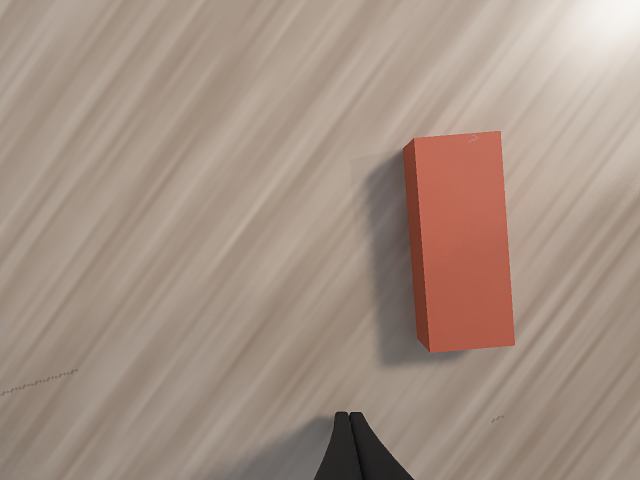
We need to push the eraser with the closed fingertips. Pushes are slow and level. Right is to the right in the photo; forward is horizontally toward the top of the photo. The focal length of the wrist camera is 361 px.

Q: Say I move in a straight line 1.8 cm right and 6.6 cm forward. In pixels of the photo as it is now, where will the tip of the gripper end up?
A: (412, 209)

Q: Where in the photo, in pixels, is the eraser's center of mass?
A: (456, 241)

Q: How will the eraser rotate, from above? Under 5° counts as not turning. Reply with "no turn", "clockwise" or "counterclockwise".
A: clockwise
